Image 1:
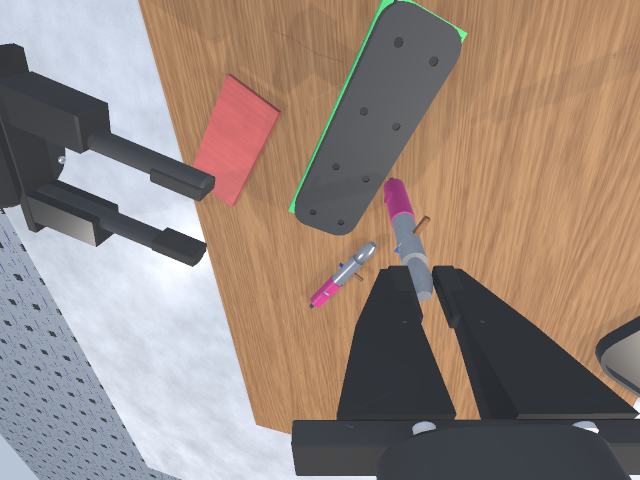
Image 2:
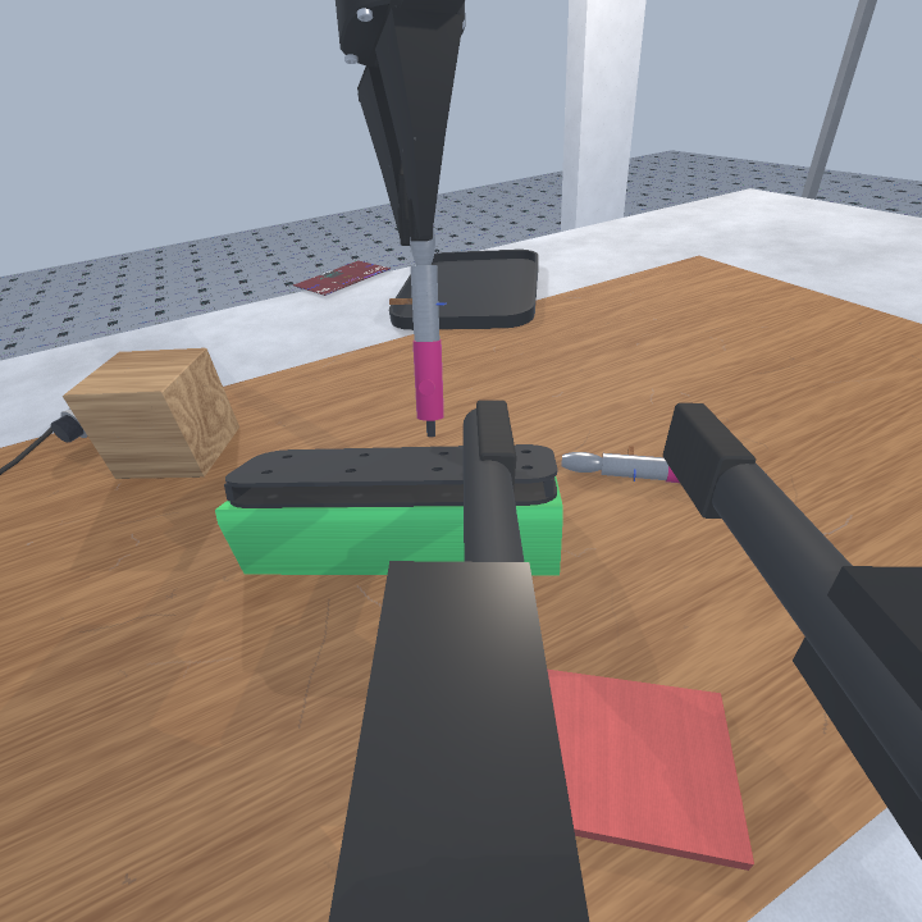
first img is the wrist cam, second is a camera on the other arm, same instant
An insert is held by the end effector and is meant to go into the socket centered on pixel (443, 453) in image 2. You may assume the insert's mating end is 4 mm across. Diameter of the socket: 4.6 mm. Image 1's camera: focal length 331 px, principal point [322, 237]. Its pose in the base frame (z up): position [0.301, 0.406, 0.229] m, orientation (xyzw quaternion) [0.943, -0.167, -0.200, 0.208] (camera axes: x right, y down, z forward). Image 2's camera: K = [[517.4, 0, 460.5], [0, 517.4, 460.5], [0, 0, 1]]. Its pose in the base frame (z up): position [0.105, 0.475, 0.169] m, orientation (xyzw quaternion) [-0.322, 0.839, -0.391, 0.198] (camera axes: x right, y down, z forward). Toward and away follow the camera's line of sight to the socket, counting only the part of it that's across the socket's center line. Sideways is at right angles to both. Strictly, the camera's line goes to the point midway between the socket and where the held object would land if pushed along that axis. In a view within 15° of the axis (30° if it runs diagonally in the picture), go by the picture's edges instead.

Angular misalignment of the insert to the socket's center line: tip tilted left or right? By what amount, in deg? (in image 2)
Left, 2°
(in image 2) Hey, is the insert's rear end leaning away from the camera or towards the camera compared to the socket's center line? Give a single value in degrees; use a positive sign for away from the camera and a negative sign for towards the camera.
-1
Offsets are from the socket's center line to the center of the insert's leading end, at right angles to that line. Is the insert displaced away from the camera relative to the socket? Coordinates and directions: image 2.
Yes
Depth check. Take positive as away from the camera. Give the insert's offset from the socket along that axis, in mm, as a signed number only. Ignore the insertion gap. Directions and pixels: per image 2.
+14
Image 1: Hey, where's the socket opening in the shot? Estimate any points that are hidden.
[365, 179]
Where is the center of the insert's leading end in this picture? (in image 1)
[391, 180]
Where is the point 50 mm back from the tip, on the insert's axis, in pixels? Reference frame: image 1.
[405, 230]
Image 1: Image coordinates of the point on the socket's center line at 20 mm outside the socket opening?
[369, 195]
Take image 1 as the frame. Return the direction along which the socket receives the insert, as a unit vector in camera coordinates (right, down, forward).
[0.00, -0.60, 0.80]
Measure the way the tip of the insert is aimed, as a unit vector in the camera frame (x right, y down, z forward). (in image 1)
[0.03, -0.62, 0.79]
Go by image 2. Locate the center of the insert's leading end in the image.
[431, 436]
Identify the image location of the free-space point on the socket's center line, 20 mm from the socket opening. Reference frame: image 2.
[440, 407]
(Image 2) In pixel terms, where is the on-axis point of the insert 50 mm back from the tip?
[426, 322]
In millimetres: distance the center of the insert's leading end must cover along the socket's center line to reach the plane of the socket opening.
4 mm
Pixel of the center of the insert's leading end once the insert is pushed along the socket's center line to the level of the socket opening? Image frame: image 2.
[431, 444]
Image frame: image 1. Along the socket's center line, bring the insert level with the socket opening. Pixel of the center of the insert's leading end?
[390, 177]
